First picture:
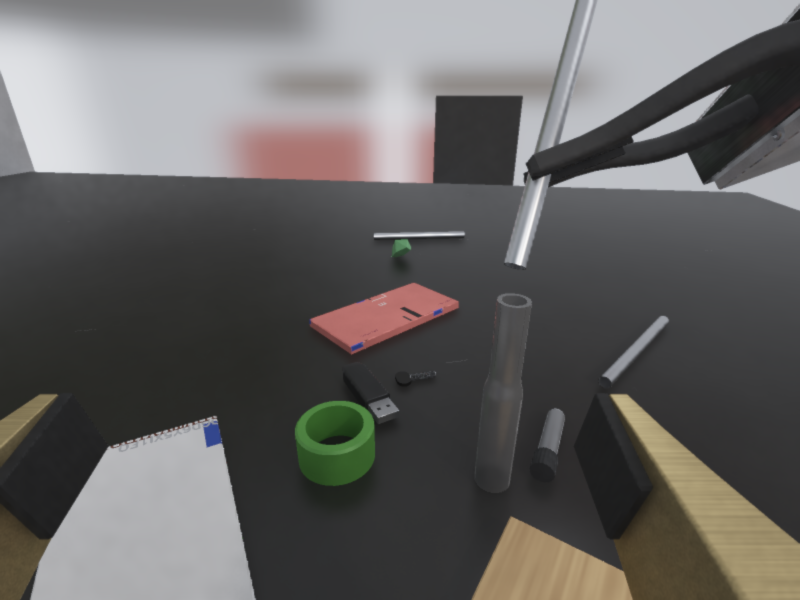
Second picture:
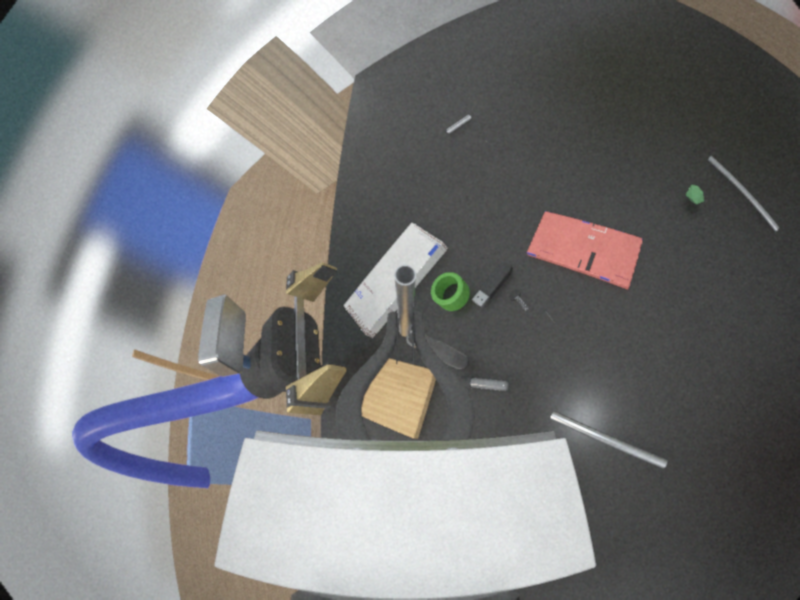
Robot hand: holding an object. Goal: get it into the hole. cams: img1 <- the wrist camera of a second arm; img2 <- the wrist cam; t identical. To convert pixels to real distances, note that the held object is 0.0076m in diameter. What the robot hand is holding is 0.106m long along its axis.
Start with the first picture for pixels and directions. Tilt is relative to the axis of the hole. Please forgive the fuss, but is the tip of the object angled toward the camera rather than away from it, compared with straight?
Yes
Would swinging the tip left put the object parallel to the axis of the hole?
no
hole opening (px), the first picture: (514, 300)
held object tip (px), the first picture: (514, 266)
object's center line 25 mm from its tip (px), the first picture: (533, 197)
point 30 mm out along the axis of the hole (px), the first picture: (525, 216)
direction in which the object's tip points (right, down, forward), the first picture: [-0.28, 0.96, -0.09]
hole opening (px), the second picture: (413, 337)
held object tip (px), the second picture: (405, 330)
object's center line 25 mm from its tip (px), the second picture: (405, 323)
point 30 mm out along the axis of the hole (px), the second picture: (388, 324)
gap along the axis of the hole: 12 mm
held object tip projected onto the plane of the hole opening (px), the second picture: (414, 335)
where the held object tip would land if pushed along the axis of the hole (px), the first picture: (510, 298)
